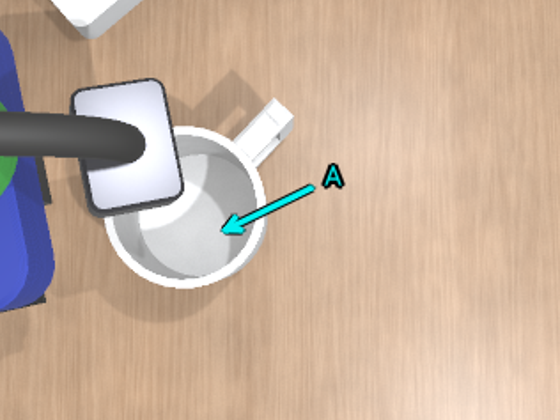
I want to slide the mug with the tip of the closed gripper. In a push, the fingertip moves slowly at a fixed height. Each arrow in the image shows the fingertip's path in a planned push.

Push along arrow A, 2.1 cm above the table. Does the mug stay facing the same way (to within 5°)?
No
